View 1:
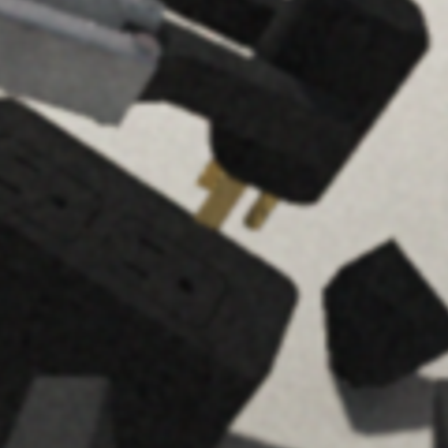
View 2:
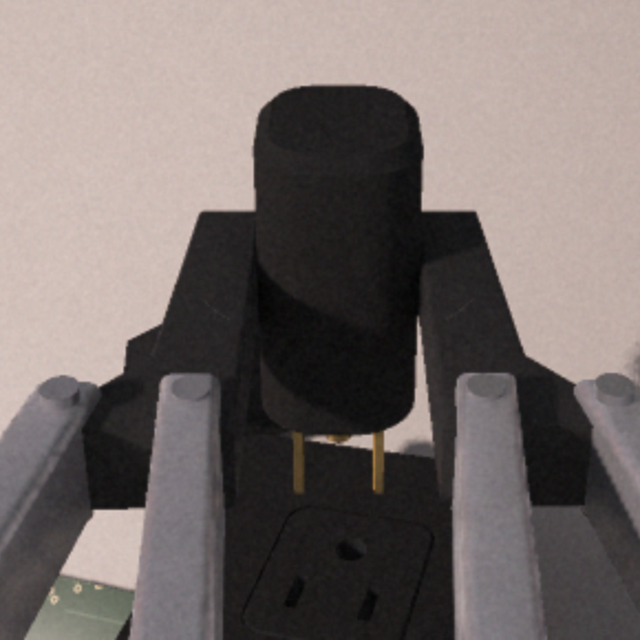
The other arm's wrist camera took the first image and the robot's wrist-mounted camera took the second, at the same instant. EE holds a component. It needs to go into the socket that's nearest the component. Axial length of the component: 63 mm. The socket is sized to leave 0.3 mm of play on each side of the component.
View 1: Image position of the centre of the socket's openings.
(163, 270)
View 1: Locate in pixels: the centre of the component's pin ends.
(226, 215)
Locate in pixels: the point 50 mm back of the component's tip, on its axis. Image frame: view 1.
(344, 42)
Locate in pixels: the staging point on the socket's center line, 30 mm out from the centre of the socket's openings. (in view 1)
(230, 171)
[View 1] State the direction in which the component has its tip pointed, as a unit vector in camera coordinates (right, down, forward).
[-0.51, 0.69, 0.52]
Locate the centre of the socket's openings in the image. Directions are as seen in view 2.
(341, 574)
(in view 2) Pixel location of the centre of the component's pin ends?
(338, 459)
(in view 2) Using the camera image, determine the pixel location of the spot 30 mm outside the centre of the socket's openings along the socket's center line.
(328, 430)
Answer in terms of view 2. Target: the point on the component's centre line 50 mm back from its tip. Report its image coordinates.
(338, 194)
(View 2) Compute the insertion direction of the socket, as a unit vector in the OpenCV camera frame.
[0.06, 0.92, 0.38]
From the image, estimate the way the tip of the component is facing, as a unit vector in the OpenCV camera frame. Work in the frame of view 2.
[-0.01, 0.91, 0.41]
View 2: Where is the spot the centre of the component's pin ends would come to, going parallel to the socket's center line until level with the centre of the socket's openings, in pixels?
(346, 553)
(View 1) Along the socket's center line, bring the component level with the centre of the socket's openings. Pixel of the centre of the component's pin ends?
(181, 281)
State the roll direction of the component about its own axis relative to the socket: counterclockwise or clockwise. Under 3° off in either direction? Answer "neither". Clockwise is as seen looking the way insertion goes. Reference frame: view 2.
counterclockwise
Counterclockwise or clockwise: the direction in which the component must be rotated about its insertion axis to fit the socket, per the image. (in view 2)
clockwise
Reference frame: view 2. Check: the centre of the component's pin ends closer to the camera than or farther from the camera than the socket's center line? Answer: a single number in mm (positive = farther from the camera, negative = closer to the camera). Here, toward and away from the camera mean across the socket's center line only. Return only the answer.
5
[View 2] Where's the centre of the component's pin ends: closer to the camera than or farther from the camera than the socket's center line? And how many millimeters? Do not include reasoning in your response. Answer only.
farther, 5 mm
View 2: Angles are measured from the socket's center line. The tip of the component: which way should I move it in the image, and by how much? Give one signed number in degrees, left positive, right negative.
-3.9°
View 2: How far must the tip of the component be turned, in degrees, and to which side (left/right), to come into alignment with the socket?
3.9 degrees, right
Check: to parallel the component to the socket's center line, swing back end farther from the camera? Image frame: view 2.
yes
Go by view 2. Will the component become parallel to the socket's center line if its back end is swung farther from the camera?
yes
